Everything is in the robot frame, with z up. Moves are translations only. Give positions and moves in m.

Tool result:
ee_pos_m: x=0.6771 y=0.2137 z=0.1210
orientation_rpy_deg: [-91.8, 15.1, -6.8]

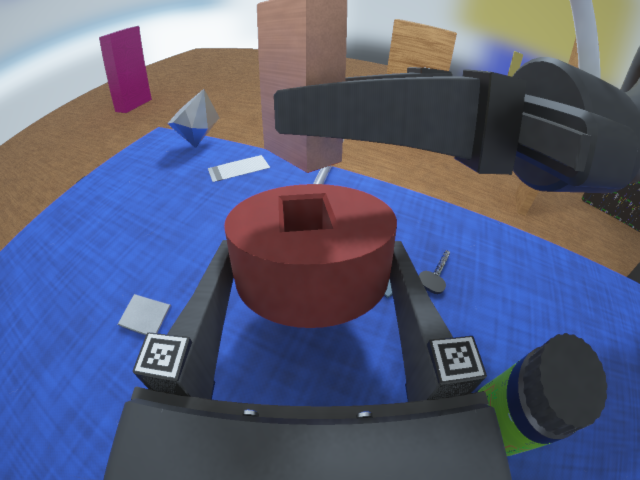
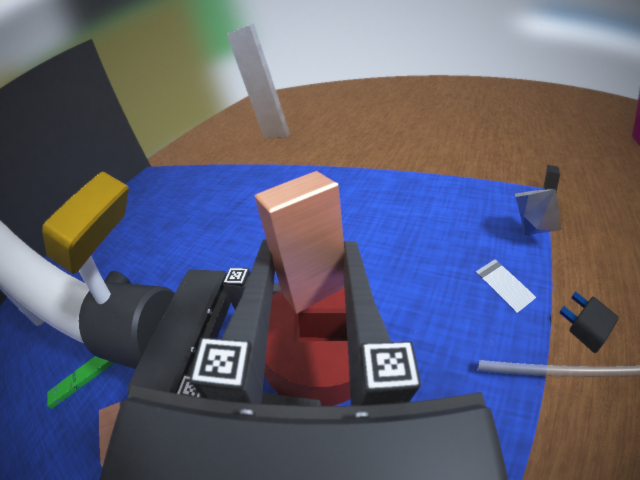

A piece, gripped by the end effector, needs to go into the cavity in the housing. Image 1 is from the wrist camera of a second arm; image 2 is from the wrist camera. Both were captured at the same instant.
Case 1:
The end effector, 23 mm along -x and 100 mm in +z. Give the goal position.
x=0.6541 y=0.2137 z=0.2210
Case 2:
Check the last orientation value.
[-91.8, 15.1, -6.8]
